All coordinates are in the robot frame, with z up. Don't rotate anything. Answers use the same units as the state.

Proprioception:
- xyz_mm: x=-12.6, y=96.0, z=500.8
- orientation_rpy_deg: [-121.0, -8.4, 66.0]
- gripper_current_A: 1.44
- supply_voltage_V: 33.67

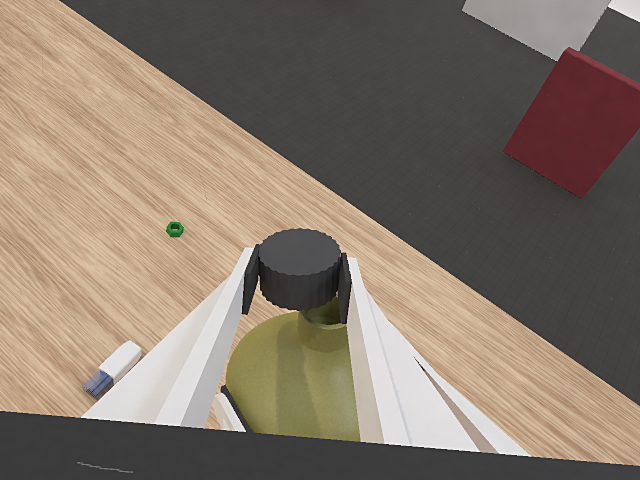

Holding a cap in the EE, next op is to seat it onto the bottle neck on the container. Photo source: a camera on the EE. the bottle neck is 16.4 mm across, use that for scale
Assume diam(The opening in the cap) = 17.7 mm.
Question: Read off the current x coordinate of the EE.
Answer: -12.6
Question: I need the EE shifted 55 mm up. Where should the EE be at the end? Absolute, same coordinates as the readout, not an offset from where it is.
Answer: x=-12.6, y=96.0, z=555.8
